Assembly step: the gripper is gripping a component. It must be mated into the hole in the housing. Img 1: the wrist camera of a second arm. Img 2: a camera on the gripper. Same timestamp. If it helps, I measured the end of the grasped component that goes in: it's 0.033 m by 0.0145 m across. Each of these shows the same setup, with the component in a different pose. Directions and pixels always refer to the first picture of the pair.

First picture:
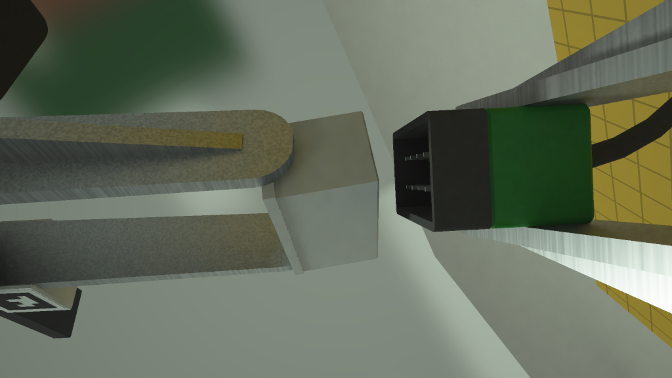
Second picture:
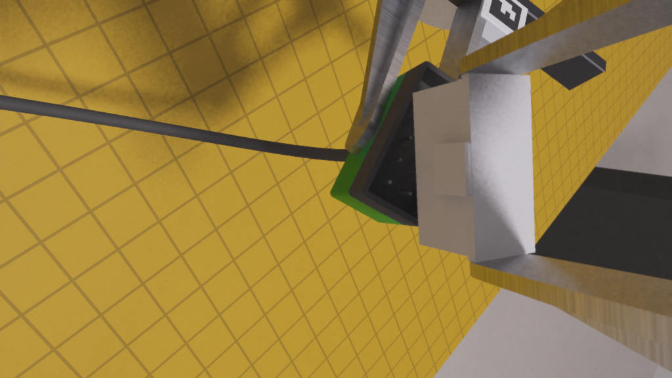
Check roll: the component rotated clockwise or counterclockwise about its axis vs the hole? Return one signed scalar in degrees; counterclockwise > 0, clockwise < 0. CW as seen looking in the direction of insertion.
32.0

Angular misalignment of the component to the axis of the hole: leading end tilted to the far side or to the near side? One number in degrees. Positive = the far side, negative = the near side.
-0.5

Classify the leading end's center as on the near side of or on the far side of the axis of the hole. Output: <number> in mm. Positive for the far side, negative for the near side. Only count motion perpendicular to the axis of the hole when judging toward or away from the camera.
5.3

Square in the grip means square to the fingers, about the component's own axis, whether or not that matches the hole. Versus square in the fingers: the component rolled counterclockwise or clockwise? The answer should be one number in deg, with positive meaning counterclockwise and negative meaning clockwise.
0.0
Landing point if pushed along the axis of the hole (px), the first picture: (405, 191)

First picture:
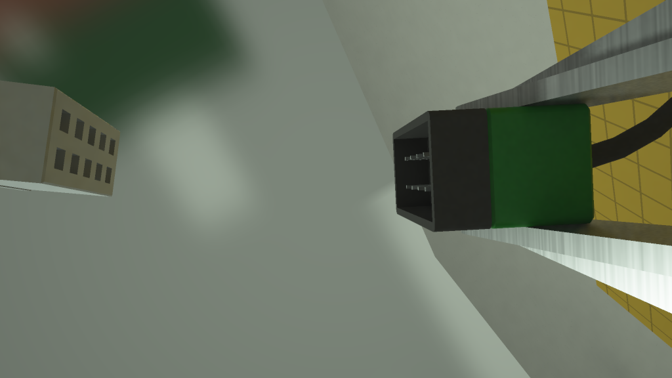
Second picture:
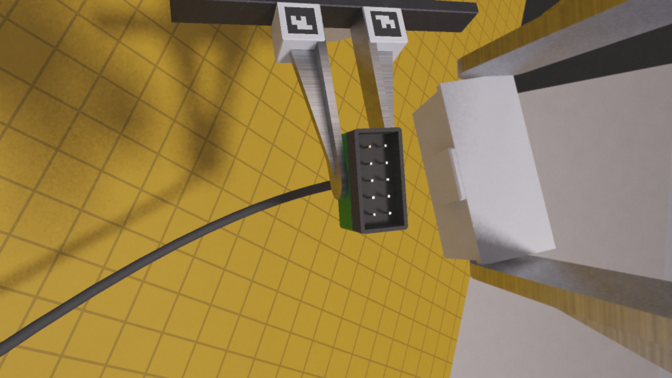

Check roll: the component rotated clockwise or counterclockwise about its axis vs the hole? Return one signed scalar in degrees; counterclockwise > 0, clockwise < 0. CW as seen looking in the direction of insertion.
6.0

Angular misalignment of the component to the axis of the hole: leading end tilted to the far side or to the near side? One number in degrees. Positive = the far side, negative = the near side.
7.2

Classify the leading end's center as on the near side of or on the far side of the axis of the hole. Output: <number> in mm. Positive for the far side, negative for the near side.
0.7

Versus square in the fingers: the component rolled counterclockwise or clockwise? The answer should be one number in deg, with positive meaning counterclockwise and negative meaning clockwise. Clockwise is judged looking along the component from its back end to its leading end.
6.6
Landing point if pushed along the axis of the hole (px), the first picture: (407, 136)

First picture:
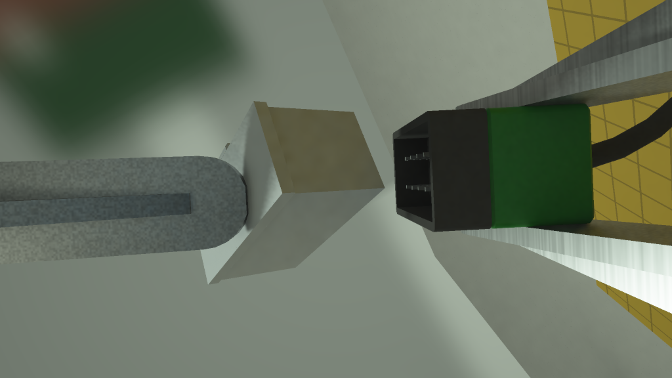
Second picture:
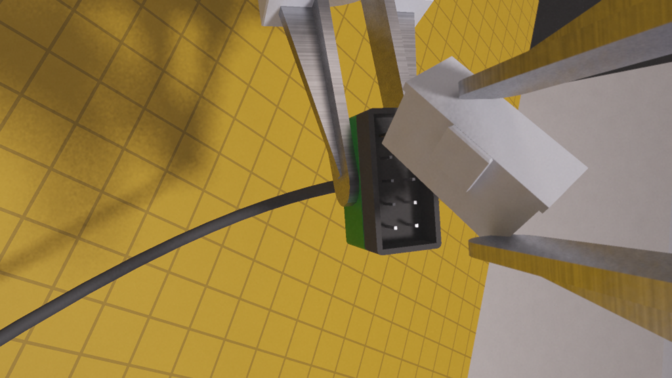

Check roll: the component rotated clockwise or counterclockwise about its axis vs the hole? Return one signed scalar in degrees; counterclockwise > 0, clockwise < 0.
29.3

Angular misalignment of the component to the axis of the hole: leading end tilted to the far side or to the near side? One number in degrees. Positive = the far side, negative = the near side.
33.5

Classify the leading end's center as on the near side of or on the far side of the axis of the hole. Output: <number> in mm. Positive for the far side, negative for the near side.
0.5

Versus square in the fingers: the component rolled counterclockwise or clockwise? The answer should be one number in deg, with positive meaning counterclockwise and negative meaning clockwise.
29.6
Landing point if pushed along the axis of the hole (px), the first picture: (409, 193)

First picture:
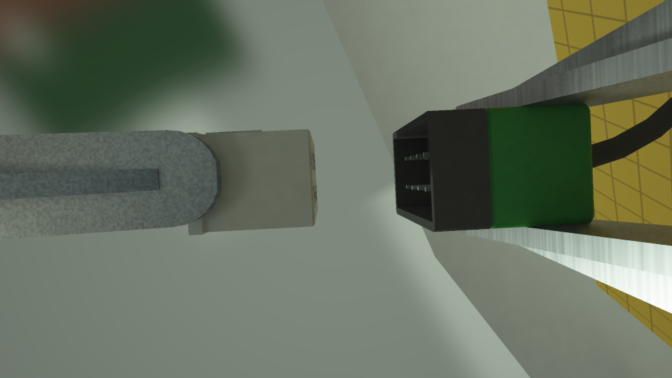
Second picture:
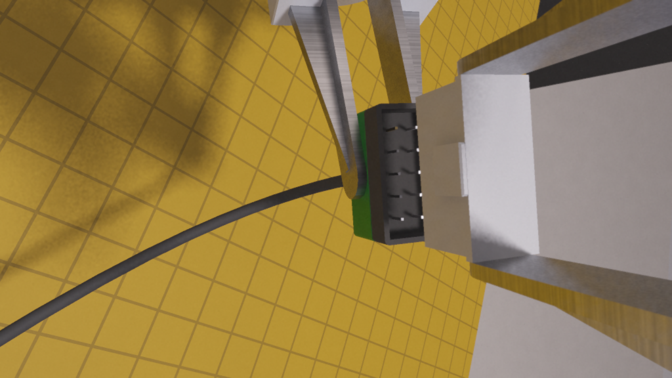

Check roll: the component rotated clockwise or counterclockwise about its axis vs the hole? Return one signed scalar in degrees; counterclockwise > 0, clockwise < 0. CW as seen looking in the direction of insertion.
0.0

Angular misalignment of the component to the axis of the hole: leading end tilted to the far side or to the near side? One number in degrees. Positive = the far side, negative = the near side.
0.0

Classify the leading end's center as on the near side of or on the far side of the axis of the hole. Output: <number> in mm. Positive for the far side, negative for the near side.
0.0

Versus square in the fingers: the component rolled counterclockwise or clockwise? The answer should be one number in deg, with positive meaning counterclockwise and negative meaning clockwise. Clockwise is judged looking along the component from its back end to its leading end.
0.0
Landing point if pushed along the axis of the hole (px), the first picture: (409, 172)

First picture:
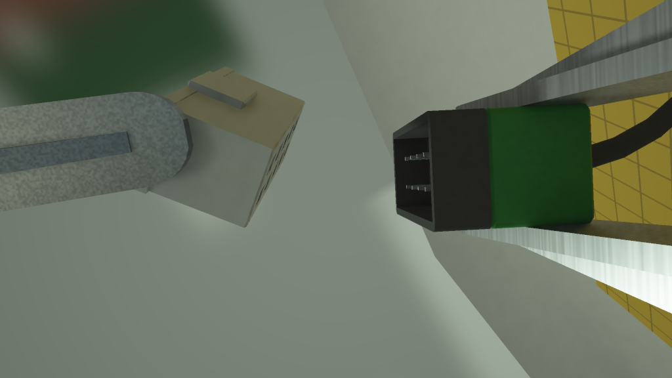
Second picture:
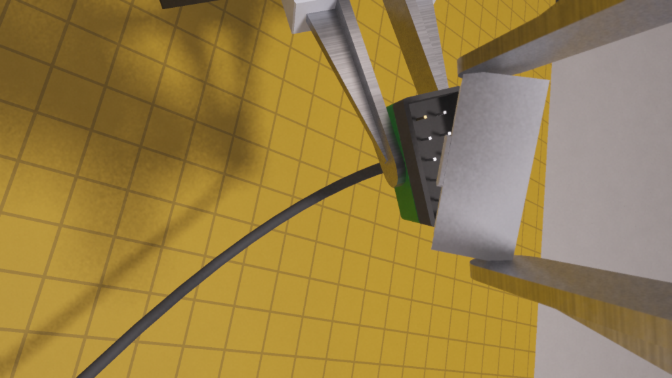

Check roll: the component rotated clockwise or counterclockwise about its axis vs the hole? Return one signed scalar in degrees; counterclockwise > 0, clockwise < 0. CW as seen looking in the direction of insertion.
-22.9

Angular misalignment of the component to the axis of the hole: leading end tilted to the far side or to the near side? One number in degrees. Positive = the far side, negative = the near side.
2.0

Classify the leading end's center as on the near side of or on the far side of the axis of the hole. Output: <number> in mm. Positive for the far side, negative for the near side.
2.1

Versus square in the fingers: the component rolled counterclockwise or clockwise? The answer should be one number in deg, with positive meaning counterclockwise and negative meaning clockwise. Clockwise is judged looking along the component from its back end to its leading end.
-13.6
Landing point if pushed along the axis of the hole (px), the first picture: (406, 149)
